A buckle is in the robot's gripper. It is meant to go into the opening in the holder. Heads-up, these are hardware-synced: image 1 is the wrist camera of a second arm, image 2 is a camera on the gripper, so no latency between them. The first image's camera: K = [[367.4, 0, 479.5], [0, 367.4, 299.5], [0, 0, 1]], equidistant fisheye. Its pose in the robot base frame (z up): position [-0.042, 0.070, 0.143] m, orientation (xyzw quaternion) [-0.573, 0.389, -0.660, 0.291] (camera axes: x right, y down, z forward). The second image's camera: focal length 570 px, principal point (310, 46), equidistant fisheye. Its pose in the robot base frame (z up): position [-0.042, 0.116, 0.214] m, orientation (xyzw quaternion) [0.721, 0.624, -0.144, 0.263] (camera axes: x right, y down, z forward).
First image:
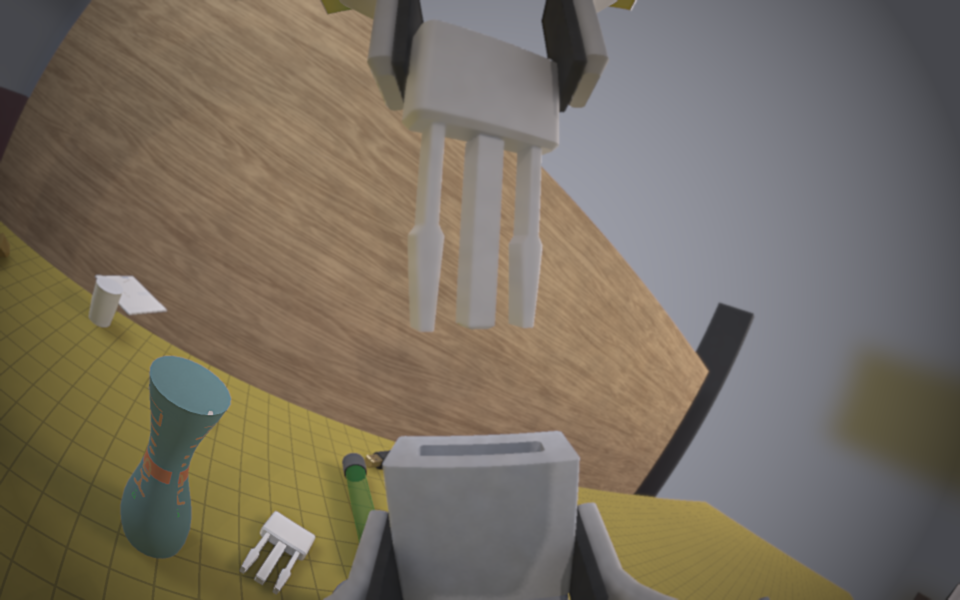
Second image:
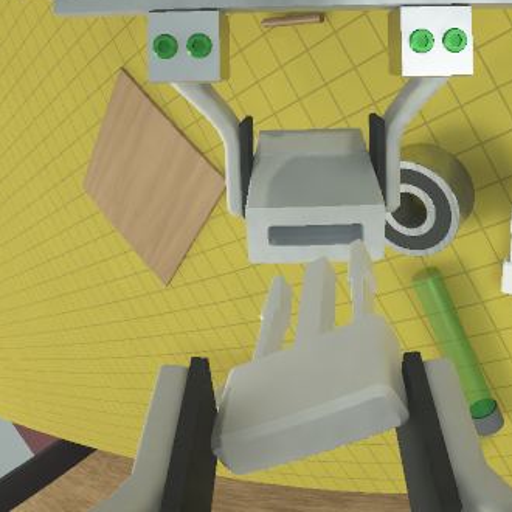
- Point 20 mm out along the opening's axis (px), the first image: (476, 329)
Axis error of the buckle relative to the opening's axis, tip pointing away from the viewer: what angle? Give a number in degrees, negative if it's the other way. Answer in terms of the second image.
7
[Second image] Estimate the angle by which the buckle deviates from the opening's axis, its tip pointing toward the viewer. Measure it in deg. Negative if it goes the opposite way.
-7
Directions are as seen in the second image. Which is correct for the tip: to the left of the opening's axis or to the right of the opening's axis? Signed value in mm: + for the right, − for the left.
0.5
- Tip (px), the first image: (474, 327)
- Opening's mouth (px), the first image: (480, 449)
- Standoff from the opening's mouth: 20.6 mm
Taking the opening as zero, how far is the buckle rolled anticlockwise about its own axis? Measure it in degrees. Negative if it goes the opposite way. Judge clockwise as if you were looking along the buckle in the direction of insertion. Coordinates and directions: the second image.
28
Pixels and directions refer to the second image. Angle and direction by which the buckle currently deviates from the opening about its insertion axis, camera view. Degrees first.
28° counterclockwise
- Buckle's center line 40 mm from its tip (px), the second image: (306, 417)
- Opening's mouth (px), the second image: (316, 235)
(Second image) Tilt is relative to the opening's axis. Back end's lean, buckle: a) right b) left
b
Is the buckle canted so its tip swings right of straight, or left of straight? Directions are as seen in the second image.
Right
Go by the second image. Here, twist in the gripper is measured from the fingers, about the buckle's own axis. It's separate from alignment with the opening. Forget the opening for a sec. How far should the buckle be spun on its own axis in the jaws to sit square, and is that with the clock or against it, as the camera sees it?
28 degrees with the clock
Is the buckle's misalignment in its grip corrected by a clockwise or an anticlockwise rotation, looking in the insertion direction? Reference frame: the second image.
Clockwise
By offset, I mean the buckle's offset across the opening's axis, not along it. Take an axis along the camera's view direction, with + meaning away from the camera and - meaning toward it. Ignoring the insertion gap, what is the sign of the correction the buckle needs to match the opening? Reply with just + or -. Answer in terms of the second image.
+
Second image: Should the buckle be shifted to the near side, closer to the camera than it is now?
No
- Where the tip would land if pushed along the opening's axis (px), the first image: (479, 462)
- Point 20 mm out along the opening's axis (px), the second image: (319, 290)
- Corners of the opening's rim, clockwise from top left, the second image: (267, 226), (364, 223), (363, 243), (268, 246)
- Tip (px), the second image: (321, 268)
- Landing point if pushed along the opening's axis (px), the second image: (317, 213)
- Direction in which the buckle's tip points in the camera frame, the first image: [-0.05, 0.99, 0.09]
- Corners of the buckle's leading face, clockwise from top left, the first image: (409, 326), (518, 323), (534, 327), (419, 331)
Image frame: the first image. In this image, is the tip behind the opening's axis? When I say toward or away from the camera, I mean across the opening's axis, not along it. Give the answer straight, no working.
No
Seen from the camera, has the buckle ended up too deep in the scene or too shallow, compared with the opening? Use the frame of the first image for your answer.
Too shallow
